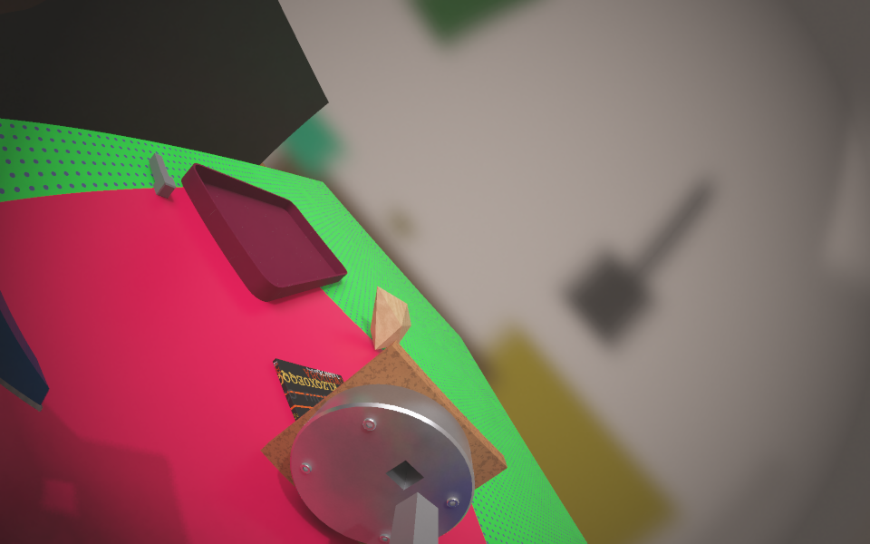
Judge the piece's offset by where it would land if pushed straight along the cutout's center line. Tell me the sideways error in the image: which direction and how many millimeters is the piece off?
Right, 6 mm
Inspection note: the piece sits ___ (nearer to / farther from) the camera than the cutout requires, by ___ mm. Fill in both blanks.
Nearer to, 5 mm
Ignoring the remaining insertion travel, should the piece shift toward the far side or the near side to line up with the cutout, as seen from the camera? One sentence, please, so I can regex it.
It should shift toward the far side.
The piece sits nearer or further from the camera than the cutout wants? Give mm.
Nearer, 5 mm.
